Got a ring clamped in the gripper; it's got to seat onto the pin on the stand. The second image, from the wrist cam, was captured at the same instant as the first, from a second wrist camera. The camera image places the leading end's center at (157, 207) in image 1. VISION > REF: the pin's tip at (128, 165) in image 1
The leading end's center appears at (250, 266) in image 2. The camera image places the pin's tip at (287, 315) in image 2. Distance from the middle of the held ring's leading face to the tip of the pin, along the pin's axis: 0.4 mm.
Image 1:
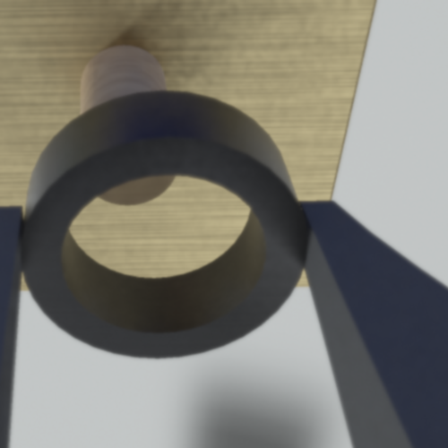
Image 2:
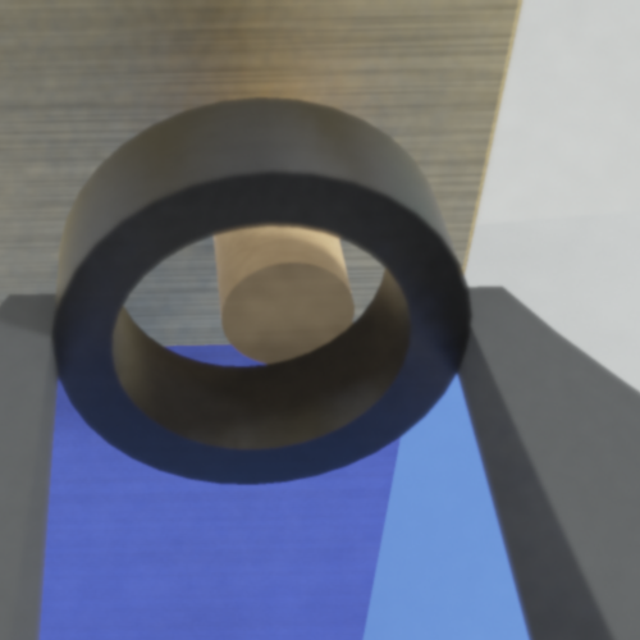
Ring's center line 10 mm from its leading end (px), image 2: (260, 343)
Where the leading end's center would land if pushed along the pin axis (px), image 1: (157, 205)
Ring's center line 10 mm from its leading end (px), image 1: (162, 257)
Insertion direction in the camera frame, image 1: [0.00, -0.63, 0.77]
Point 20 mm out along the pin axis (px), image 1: (136, 276)
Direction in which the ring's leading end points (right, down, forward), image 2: [-0.02, -0.67, 0.75]
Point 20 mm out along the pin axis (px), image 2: (314, 482)
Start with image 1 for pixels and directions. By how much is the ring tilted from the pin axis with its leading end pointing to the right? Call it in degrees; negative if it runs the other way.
0
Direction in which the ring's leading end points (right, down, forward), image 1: [0.01, -0.62, 0.78]
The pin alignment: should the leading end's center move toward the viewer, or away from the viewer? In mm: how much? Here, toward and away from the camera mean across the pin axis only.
6.3 mm toward
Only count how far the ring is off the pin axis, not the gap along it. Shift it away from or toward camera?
Toward
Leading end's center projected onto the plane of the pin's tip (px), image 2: (249, 263)
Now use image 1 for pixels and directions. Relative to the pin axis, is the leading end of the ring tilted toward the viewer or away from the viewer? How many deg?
1° away
